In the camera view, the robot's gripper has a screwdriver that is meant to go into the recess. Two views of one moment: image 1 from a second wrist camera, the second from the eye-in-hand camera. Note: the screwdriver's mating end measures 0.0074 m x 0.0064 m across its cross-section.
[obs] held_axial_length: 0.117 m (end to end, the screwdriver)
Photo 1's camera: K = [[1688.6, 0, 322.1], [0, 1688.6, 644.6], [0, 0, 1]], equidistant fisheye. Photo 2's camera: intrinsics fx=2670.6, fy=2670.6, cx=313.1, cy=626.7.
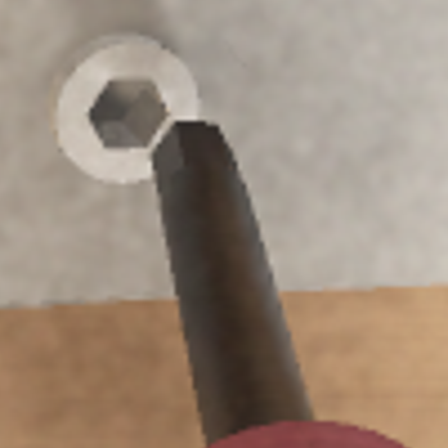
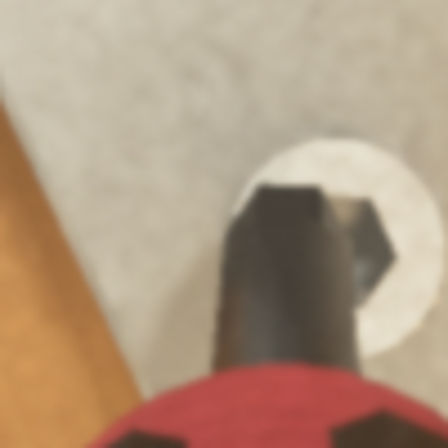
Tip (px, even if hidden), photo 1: (192, 153)
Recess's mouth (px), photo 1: (128, 113)
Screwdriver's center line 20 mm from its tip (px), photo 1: (217, 256)
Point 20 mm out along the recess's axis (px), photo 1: (194, 181)
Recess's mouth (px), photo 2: (336, 250)
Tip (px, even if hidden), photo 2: (287, 235)
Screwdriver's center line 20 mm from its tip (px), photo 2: (286, 331)
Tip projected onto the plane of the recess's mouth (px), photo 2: (322, 215)
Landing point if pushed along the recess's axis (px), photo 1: (152, 114)
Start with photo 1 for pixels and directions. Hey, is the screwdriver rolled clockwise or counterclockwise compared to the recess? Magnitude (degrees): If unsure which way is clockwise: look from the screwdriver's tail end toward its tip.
1° counterclockwise
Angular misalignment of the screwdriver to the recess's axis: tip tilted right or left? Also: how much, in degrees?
12° right
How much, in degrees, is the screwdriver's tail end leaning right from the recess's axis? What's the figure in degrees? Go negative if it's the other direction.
-12
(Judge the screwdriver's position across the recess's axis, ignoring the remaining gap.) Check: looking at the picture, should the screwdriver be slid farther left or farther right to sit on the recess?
Farther left
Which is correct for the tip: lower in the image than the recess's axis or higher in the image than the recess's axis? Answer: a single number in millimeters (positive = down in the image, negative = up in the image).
0
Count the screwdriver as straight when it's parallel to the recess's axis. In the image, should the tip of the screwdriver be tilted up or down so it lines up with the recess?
down
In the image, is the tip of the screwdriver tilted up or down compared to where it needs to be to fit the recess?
up
